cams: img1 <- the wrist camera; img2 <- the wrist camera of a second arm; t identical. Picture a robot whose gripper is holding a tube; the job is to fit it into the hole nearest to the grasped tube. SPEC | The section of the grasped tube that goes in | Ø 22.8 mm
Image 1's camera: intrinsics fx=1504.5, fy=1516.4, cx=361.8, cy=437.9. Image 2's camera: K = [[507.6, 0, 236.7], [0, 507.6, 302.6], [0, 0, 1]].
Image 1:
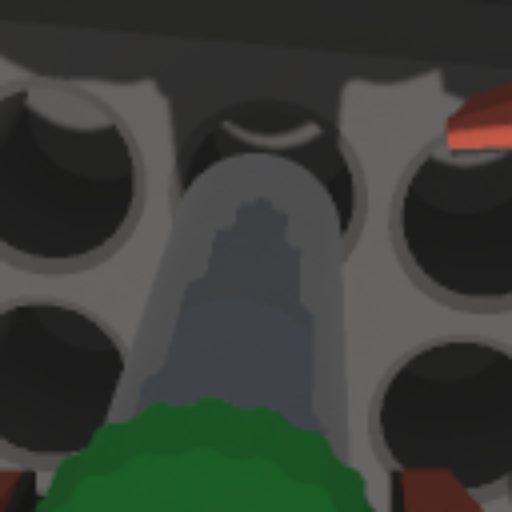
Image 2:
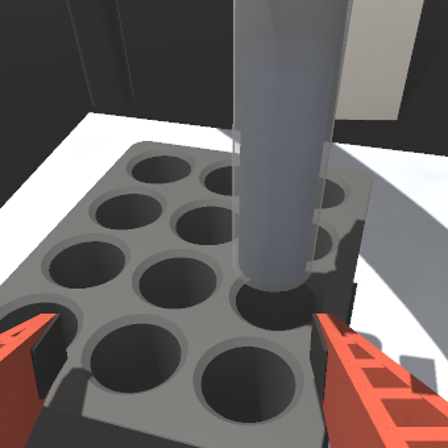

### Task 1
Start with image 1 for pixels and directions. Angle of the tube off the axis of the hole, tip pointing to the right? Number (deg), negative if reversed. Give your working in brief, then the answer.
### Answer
Tip at (258, 234)
50 mm back along its center line: (239, 362)
If it were straight, that would be at (228, 369)
The difference has a component of 9.2 px to the right
At about 9.38 px/mm, that's 9.2 / 9.38 = 1.0 mm
Its back end leans asin(1.0 / 50) = 1° that way, so its tip points to the left
Answer: -1
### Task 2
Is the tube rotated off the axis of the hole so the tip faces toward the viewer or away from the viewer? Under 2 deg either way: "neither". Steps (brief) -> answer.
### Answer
Tip at (258, 234)
50 mm back along its center line: (239, 362)
If it were straight, that would be at (228, 369)
The difference has a component of 9.3 px toward the viewer
At about 8.72 px/mm, that's 9.3 / 8.72 = 1.1 mm
Its back end leans asin(1.1 / 50) = 1° that way, so its tip points away from the viewer
Answer: neither
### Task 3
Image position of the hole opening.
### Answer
(268, 199)
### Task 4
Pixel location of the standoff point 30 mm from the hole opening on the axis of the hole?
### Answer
(254, 264)
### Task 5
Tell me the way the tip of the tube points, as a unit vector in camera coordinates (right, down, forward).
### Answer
[-0.02, -0.40, 0.92]
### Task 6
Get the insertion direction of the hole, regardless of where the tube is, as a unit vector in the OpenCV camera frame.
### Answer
[0.00, -0.41, 0.91]
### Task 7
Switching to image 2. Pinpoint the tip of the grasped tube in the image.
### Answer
(272, 266)
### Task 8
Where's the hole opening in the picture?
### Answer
(276, 296)
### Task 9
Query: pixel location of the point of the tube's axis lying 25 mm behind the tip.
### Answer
(277, 192)
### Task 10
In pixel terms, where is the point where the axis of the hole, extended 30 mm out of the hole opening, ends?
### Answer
(282, 212)
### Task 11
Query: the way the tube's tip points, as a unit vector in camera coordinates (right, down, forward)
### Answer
[-0.01, 0.70, 0.71]
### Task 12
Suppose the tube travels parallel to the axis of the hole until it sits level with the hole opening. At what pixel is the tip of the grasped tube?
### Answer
(270, 293)
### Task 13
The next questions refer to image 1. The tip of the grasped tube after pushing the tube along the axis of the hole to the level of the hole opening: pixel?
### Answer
(262, 213)
